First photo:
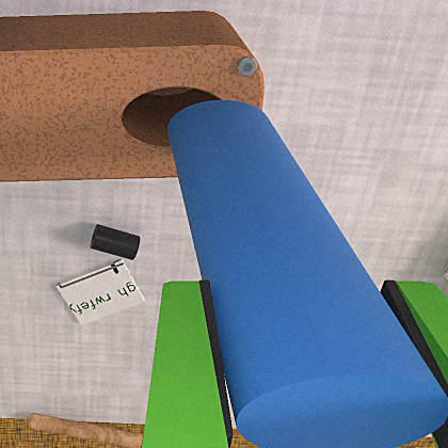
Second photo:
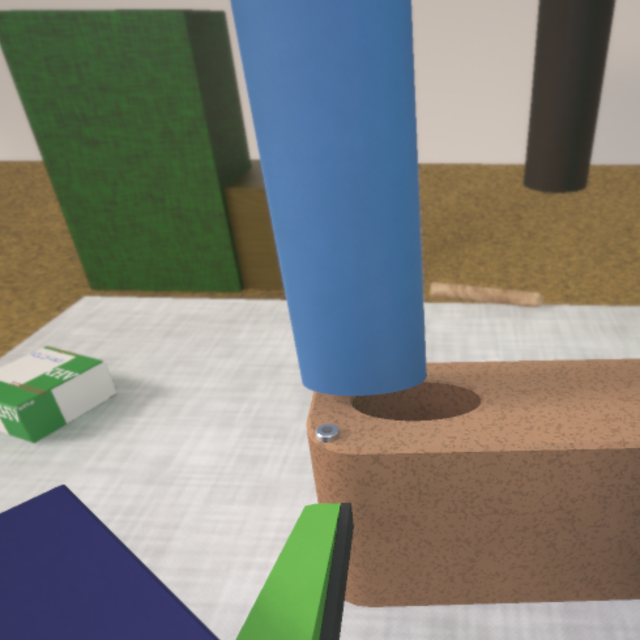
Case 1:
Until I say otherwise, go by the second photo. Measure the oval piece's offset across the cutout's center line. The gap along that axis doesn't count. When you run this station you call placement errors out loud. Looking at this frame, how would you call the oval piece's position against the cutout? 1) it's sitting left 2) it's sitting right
1

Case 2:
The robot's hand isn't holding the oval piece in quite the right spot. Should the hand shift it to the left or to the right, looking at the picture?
It should shift it to the right.

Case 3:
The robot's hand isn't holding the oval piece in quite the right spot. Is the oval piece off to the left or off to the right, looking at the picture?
It's off to the left.

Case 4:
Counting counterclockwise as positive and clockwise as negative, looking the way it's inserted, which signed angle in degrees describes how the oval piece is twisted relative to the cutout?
-2°

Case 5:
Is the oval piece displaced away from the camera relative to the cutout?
Yes

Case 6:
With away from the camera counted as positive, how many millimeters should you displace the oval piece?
-2 mm

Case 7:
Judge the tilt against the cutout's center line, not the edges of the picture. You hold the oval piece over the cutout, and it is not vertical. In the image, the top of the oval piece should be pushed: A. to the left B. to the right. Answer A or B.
B

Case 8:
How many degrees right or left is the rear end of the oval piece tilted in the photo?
2° left.

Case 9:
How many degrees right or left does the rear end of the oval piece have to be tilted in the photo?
2° right.

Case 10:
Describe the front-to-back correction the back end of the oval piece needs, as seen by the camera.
Leaning toward the camera

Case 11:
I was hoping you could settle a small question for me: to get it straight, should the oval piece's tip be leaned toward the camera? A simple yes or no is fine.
No

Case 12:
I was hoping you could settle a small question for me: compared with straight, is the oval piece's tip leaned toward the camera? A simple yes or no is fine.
Yes
